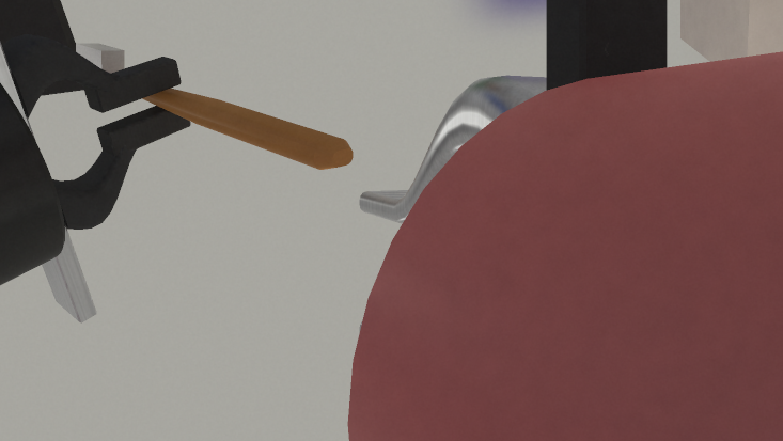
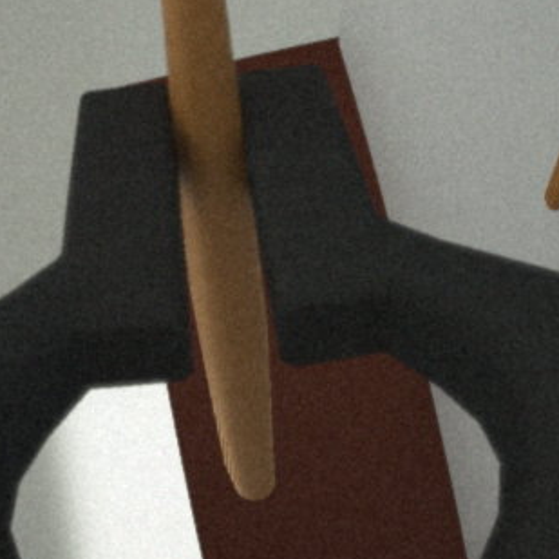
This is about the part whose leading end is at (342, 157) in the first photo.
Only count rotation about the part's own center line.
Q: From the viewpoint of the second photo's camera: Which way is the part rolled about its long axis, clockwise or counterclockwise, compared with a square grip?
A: Counterclockwise
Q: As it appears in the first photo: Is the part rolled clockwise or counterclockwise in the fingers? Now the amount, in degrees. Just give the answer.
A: 15° clockwise
